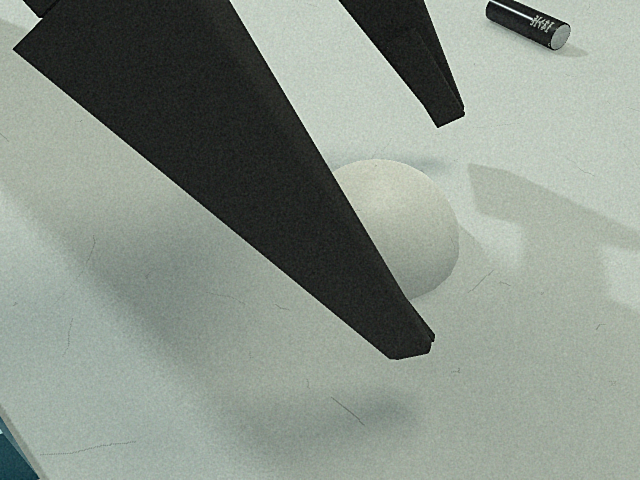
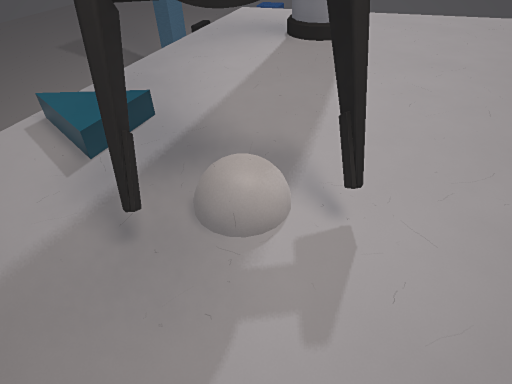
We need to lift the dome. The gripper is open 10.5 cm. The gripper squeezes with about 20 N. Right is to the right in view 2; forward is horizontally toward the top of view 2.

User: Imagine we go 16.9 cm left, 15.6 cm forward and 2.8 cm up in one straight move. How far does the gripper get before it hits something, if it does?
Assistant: All the way
